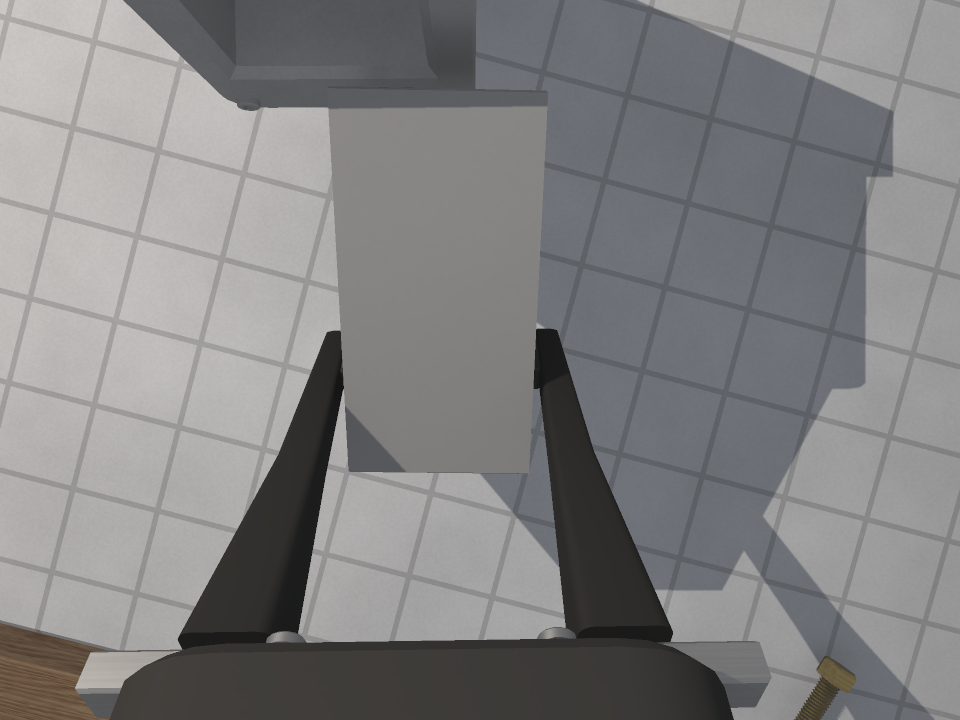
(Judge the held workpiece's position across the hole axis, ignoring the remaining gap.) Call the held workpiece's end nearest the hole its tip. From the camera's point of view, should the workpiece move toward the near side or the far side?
Toward the near side.

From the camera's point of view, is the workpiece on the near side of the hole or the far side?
The far side.

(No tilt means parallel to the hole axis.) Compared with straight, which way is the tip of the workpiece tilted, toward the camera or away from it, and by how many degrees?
Toward the camera, 20°

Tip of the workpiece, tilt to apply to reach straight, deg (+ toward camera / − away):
-20°

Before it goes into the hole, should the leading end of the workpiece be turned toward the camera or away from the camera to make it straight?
away

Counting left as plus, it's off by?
-23.5 mm

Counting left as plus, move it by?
23.5 mm
